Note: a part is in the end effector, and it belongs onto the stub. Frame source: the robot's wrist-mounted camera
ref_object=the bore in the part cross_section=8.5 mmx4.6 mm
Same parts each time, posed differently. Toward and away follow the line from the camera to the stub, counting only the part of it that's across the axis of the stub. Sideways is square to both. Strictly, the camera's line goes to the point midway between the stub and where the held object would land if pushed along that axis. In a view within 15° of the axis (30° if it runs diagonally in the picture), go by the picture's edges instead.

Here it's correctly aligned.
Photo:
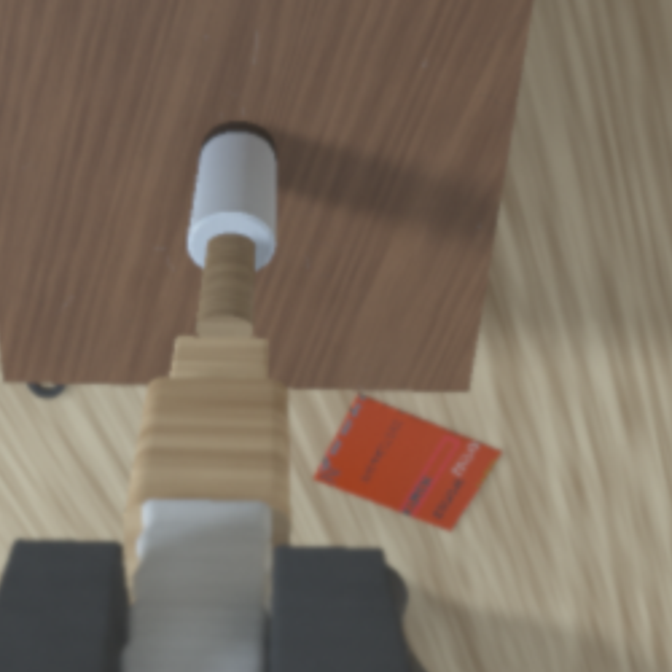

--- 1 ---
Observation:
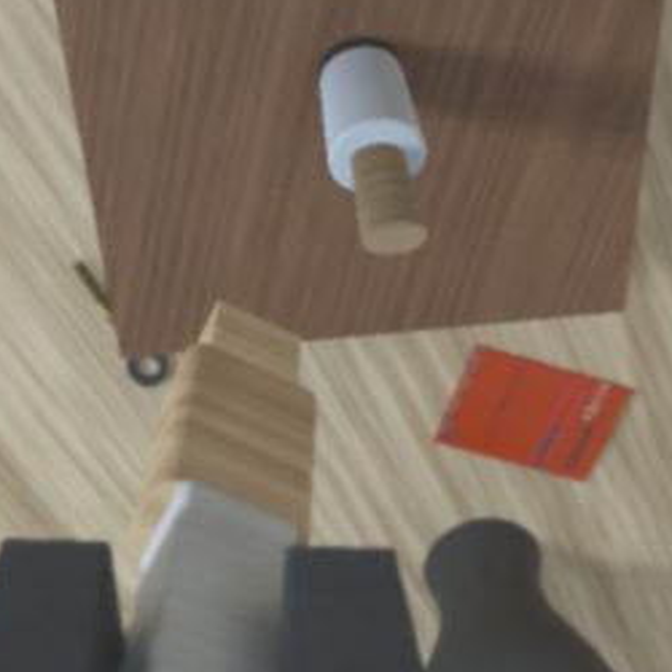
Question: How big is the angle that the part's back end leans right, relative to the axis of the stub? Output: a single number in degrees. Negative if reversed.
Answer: -3
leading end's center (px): x=248, y=344
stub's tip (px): x=394, y=238
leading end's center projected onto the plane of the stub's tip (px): x=248, y=334

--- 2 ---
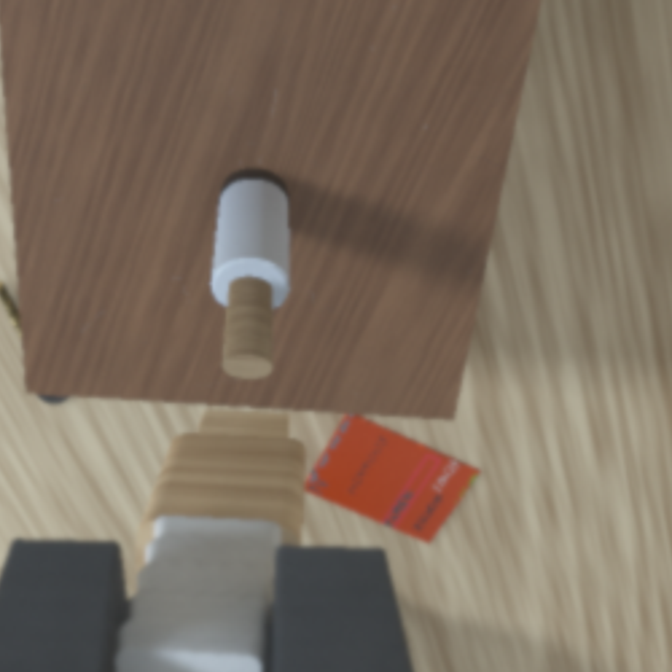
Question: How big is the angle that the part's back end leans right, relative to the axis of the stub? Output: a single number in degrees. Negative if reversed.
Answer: -3
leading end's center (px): x=245, y=439
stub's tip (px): x=247, y=366
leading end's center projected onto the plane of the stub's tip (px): x=249, y=347

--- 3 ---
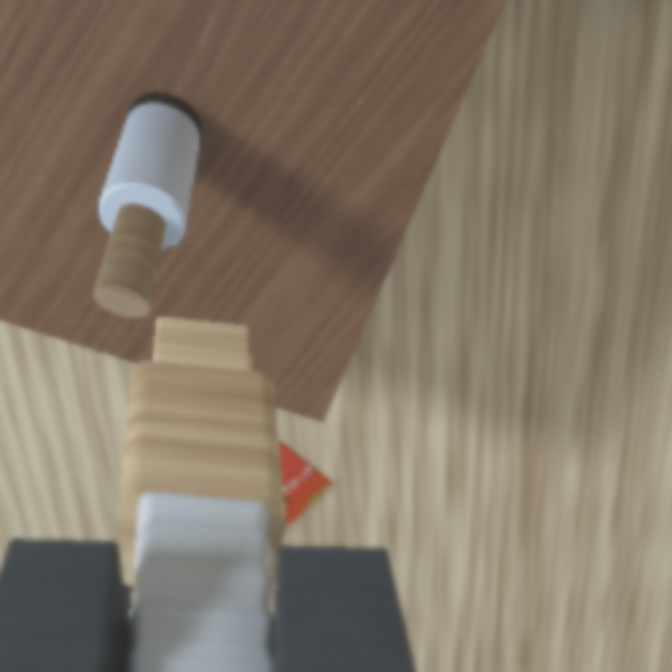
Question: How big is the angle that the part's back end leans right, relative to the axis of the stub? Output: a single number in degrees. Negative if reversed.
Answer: 3
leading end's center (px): x=200, y=349
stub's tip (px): x=121, y=301
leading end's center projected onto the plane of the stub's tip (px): x=204, y=309

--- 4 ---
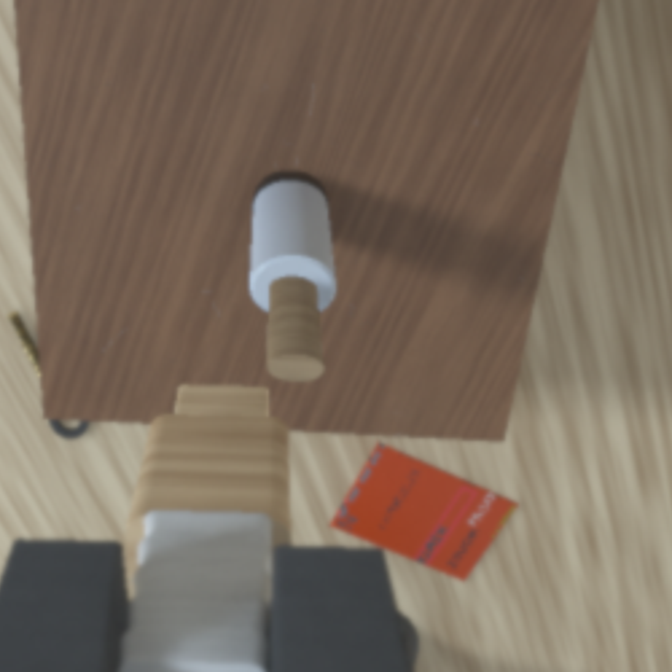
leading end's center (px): x=223, y=414
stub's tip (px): x=295, y=368
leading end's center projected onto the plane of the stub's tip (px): x=226, y=383

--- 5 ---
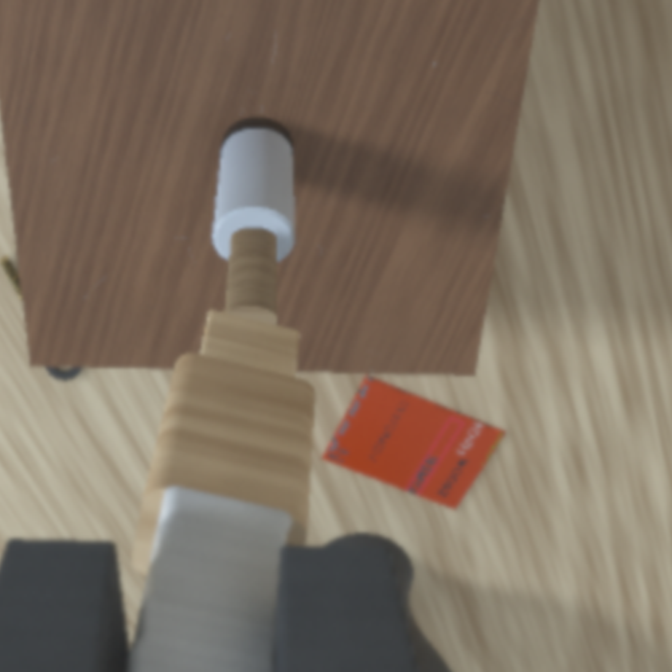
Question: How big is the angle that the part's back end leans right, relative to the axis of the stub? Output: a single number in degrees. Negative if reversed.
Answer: -3
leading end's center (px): x=248, y=347
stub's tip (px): x=250, y=319
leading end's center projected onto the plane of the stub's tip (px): x=251, y=273

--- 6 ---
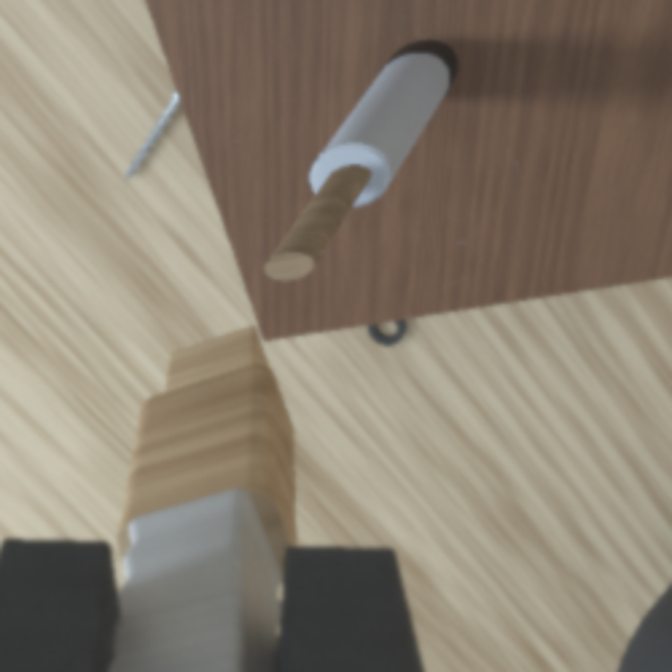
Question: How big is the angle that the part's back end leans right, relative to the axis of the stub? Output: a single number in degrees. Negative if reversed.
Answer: 13
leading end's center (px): x=221, y=365
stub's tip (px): x=288, y=266
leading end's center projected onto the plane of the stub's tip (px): x=288, y=266

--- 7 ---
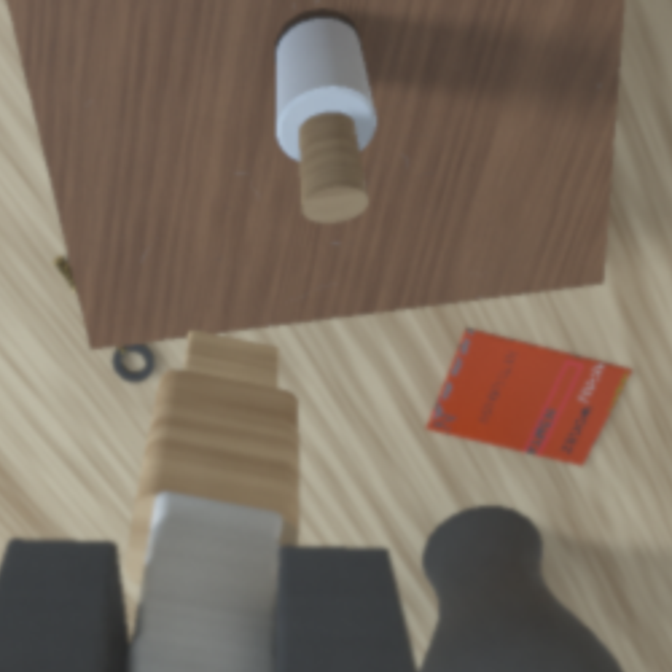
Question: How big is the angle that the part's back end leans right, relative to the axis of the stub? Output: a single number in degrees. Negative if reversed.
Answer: -1
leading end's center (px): x=229, y=365
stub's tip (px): x=335, y=205
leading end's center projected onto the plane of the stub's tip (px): x=229, y=365
